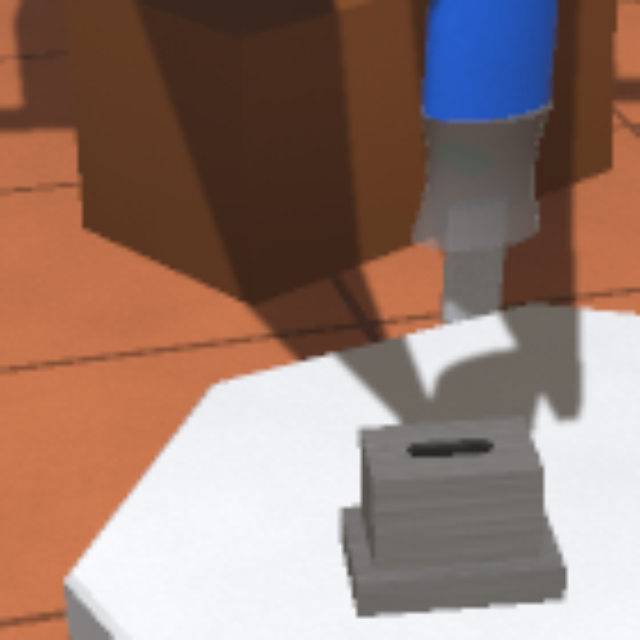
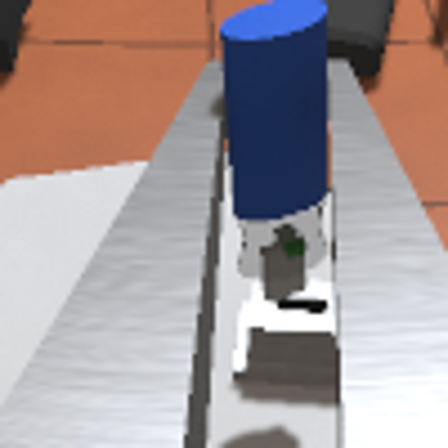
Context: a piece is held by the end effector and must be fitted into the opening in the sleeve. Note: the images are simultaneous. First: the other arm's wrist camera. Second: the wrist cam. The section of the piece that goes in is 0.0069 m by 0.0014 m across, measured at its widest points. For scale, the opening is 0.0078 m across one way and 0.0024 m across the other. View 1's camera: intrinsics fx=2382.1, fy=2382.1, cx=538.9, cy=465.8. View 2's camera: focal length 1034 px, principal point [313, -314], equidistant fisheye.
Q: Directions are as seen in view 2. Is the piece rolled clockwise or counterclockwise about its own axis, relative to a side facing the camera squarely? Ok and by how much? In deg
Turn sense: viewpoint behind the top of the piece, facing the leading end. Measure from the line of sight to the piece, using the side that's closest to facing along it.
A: Can't tell exactly from this view: somewhere between 5° counterclockwise and 39° counterclockwise. A closer look or another angle would help.

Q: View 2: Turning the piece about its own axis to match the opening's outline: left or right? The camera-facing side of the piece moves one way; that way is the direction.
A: Left

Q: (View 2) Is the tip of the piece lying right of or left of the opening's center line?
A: Left

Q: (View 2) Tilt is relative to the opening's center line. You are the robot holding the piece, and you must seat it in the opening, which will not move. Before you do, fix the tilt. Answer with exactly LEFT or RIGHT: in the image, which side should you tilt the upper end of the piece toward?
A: RIGHT

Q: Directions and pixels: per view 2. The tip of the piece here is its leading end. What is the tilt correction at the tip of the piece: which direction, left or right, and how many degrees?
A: Left, 4°

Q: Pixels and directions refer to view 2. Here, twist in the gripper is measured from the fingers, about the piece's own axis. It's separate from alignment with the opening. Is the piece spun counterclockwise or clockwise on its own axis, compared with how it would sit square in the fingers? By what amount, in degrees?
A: Can't tell exactly from this view: somewhere between 18° counterclockwise and 50° counterclockwise. A closer look or another angle would help.

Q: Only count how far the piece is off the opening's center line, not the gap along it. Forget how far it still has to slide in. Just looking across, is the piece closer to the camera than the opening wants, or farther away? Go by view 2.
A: closer

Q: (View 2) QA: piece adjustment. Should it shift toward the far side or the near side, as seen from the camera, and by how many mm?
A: Far side, 7 mm
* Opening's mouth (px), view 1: [450, 448]
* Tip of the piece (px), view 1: [470, 315]
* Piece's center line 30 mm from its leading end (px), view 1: [493, 20]
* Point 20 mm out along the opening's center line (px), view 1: [450, 260]
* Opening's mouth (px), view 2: [302, 304]
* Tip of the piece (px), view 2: [284, 294]
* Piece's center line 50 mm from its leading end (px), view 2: [275, 42]
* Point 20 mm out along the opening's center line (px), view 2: [309, 226]
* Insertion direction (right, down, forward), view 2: [-0.06, 0.95, 0.30]
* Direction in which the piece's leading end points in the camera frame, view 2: [0.01, 0.95, 0.30]
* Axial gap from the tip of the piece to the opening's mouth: 11 mm
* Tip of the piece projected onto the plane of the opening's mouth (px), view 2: [281, 334]
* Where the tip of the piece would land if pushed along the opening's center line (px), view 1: [469, 414]

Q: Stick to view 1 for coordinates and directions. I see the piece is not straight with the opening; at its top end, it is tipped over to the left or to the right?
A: It is tipped to the right.

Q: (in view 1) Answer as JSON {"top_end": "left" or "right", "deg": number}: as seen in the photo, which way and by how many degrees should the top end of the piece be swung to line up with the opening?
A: {"top_end": "left", "deg": 4}

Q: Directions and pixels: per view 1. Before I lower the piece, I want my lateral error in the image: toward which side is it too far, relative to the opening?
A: The right.
